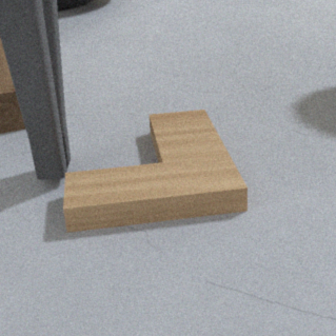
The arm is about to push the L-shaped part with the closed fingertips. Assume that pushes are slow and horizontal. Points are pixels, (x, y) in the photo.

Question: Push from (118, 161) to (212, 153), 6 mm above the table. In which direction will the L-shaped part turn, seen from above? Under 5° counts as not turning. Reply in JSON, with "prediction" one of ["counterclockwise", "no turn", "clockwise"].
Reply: {"prediction": "clockwise"}

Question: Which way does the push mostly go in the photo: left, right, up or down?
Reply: right
